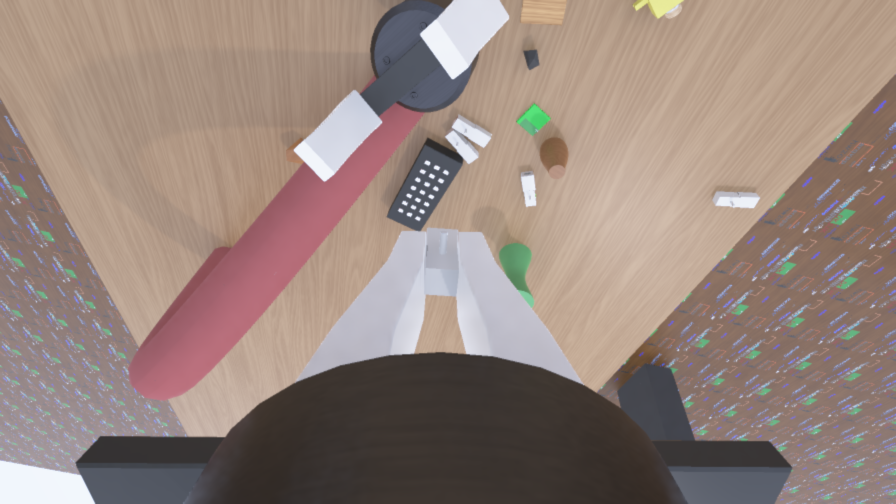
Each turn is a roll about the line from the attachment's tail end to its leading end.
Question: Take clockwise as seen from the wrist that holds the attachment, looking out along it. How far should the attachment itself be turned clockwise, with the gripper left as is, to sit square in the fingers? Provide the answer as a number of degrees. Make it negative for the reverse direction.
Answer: -3
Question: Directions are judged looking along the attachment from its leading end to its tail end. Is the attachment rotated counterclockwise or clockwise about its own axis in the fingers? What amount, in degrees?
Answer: counterclockwise, 3°
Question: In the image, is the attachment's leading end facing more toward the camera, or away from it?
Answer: away
